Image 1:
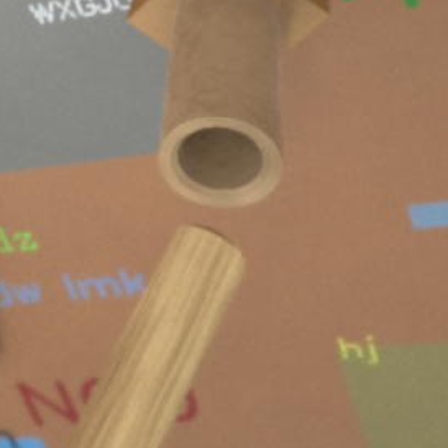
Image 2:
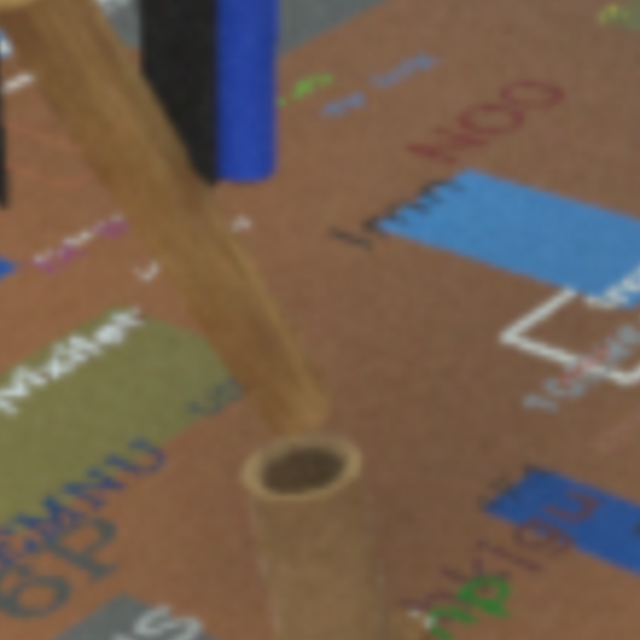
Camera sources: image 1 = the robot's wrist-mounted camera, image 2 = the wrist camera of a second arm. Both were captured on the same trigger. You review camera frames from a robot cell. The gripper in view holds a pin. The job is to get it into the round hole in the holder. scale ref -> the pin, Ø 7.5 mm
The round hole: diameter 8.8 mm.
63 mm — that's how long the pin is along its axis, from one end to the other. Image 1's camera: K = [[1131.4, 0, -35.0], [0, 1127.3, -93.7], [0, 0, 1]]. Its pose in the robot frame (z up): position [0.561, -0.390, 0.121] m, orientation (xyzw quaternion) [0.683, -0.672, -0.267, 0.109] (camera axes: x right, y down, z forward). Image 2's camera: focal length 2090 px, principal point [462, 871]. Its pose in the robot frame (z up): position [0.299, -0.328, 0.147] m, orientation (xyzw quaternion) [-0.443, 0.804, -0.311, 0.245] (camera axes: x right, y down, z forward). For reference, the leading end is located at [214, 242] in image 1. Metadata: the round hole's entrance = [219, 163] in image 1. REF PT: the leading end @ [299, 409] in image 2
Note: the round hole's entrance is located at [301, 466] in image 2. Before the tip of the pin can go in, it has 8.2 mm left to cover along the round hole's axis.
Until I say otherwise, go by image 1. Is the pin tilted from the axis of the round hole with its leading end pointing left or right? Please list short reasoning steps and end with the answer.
Leading end at [214, 242]
20 mm back along its center line: [123, 426]
If it were straight, that would be at [206, 420]
The difference has a component of 84.6 px left
At about 11.72 px/mm, that's 84.6 / 11.72 = 7.2 mm
Its back end leans asin(7.2 / 20) = 21° that way, so its leading end points right
Final answer: Right
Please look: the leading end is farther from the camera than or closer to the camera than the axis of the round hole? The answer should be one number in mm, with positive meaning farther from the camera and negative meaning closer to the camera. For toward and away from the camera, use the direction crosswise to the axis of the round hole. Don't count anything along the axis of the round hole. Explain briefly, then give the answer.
Image 1: leading end at [214, 242], round hole at [219, 163]
Image 2: leading end at [299, 409], round hole at [301, 466]
Let g be the gap along the axis, d the offset away from image 1's camera, and s the offset to the right in image 1
s ≈ -0.2 mm
In image 1 it looks 7.7 mm out along the axis: 0.68 g + 0.73 d = 7.7
In image 2 it looks 5.6 mm out along the axis: 0.85 g - 0.49 d + 0.2 s = 5.6
Solving: g = 8.3 mm, d = 2.8 mm
Final answer: +2.8
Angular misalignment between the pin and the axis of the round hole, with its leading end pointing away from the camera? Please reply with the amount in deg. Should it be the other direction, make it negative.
-18
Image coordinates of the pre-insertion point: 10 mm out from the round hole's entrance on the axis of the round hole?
[216, 235]
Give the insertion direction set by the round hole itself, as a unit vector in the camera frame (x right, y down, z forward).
[0.22, -0.51, 0.83]
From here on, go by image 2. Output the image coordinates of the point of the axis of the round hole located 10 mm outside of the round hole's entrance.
[284, 382]
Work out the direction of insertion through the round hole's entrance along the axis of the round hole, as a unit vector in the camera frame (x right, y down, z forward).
[0.12, 0.72, 0.69]
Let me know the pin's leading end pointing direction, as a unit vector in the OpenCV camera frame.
[0.26, 0.32, 0.91]
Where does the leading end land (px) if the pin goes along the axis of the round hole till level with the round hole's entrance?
[313, 479]
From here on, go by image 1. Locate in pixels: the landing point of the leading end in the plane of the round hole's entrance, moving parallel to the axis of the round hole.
[217, 183]
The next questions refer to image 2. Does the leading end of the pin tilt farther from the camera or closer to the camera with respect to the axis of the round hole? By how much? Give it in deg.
24° farther
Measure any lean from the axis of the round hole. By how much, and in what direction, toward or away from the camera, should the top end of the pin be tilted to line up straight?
24° away from the camera
